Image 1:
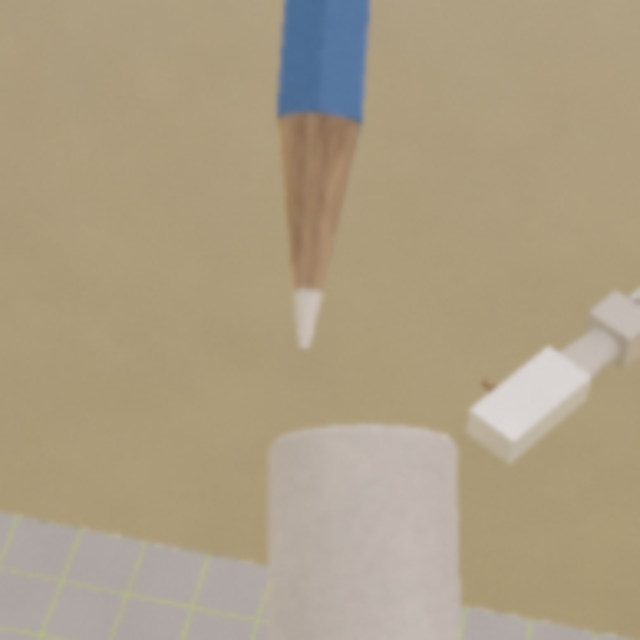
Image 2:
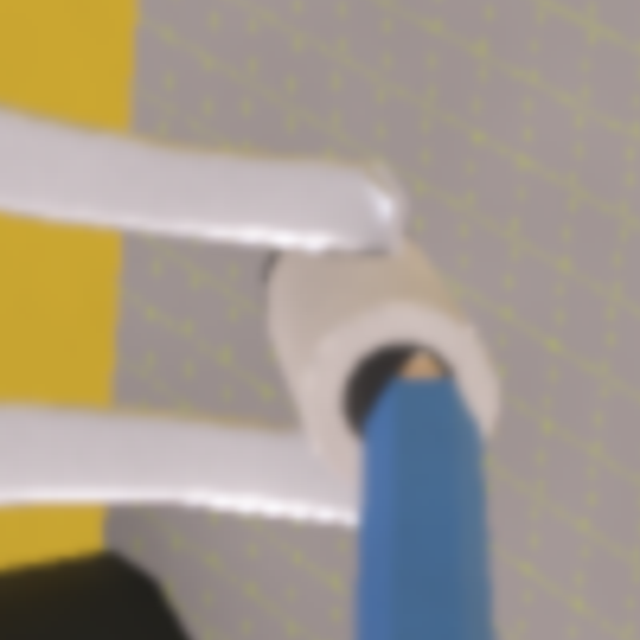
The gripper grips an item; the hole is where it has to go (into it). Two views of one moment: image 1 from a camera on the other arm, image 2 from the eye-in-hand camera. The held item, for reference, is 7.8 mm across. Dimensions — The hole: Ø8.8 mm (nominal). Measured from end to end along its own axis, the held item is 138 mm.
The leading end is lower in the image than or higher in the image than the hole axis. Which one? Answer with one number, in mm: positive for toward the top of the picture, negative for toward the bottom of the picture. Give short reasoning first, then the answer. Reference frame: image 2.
Leading end at x=422, y=358, hole at x=402, y=400
Gap along the axis ≈ 7.7 mm
Pushed straight in, it lands at x=411, y=339
Its miss has a component of 60.8 px toward the top of the picture
Scale that way ≈ 13.47 px/mm
Offset = 60.8 / 13.47 = 4.5 mm
Answer: 4.5
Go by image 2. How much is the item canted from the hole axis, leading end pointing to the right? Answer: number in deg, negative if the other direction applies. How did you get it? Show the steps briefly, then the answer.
Leading end at x=422, y=358
50 mm back along its center line: x=424, y=572
If it were straight, that would be at x=509, y=510
The difference has a component of 85.5 px to the left
At about 17.07 px/mm, that's 85.5 / 17.07 = 5.0 mm
Its back end leans asin(5.0 / 50) = 6° that way, so its leading end points to the right
Answer: 6
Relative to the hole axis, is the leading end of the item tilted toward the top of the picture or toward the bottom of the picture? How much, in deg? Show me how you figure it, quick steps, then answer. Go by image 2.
Leading end at x=422, y=358
50 mm back along its center line: x=424, y=572
If it were straight, that would be at x=509, y=510
The difference has a component of 60.9 px toward the bottom of the picture
At about 16.71 px/mm, that's 60.9 / 16.71 = 3.6 mm
Its back end leans asin(3.6 / 50) = 4° that way, so its leading end points toward the top of the picture
Answer: Up, 4°
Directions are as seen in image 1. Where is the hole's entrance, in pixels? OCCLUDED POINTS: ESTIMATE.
x=362, y=443
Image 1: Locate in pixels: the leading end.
x=303, y=348
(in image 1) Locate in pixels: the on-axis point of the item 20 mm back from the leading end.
x=320, y=102
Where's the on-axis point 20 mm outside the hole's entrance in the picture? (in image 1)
x=359, y=197
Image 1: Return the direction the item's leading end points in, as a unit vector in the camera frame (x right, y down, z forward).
[-0.06, 0.99, -0.14]
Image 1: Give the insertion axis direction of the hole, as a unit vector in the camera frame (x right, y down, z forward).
[0.02, 0.97, -0.23]
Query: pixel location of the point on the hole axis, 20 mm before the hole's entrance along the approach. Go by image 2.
x=430, y=455
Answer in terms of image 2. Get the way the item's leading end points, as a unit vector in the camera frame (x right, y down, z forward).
[-0.06, -0.27, 0.96]
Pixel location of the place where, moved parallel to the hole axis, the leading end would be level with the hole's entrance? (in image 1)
x=304, y=445
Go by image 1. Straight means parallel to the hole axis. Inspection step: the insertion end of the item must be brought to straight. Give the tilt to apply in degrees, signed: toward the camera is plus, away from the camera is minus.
6°
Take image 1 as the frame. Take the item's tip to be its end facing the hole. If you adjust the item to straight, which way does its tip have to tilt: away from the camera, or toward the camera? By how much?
Toward the camera, 6 degrees
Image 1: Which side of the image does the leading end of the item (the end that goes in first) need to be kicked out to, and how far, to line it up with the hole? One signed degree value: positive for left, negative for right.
-4°
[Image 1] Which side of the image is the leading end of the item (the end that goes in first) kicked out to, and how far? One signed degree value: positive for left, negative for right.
4°
